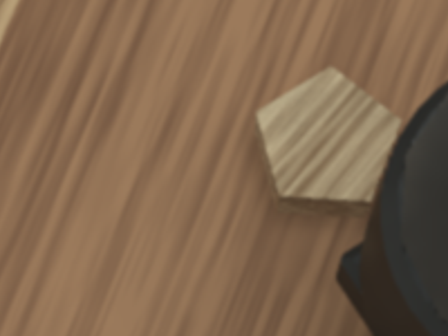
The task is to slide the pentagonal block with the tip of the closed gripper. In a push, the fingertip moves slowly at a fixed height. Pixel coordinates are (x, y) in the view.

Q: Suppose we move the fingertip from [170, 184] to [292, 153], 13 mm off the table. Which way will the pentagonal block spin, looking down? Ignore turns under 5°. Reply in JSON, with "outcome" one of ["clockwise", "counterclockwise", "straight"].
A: {"outcome": "straight"}
